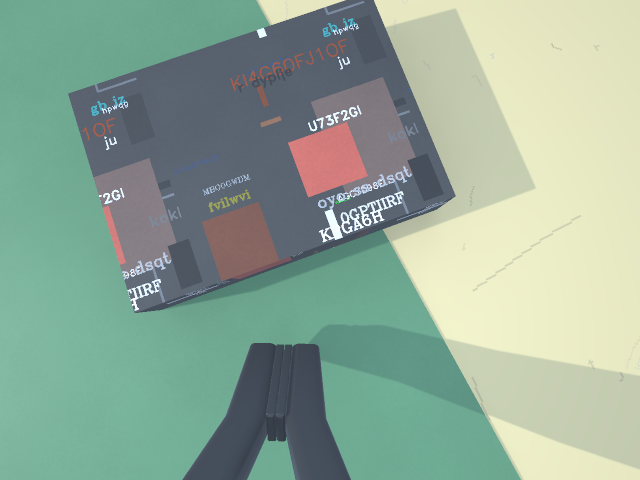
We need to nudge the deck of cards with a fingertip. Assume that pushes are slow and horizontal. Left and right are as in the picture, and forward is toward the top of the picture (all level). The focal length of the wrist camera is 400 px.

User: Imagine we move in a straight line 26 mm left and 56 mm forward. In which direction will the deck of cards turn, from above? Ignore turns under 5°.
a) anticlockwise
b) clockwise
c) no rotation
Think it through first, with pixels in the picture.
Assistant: The push goes from (284, 356) to (202, 171).
In the picture, it goes mostly up.
The center of mass is at (263, 155).
The push's line passes left of the center of mass.
Pushing up, left of the center of mass, turns it clockwise.
Answer: b

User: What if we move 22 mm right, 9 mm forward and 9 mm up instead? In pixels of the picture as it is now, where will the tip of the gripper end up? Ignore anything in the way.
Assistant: (364, 328)
